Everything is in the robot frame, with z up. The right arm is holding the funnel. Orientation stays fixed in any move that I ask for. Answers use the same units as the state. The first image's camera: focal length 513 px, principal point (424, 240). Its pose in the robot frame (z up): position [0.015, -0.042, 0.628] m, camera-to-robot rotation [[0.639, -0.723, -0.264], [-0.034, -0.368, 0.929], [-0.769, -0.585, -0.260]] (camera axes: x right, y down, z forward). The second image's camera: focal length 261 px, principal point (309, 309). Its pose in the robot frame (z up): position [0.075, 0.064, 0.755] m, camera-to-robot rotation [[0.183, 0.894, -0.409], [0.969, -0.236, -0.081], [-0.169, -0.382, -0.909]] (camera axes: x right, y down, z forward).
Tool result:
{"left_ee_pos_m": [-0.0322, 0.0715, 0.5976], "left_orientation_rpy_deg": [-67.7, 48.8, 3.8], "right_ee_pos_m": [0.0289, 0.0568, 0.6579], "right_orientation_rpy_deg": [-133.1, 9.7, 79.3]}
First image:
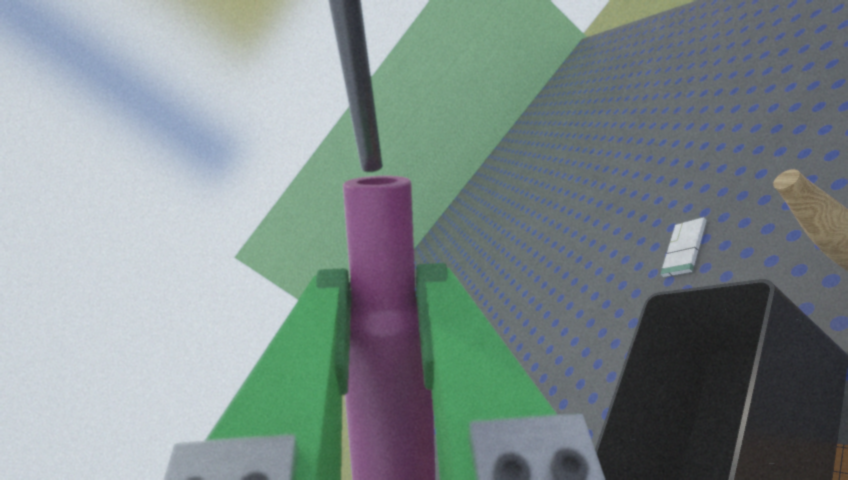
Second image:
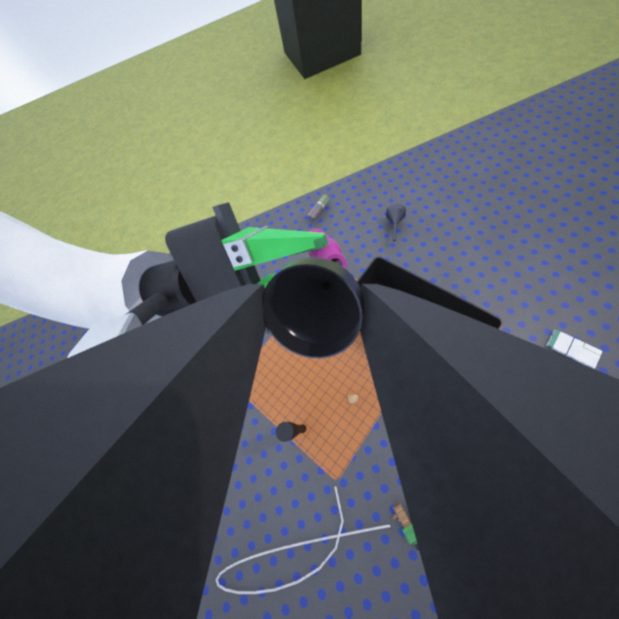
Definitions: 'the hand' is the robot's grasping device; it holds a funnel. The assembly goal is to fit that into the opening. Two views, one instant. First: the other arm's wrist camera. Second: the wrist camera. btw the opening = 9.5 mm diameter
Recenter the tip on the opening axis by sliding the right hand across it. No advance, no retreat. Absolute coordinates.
[0.0298, 0.0549, 0.6571]
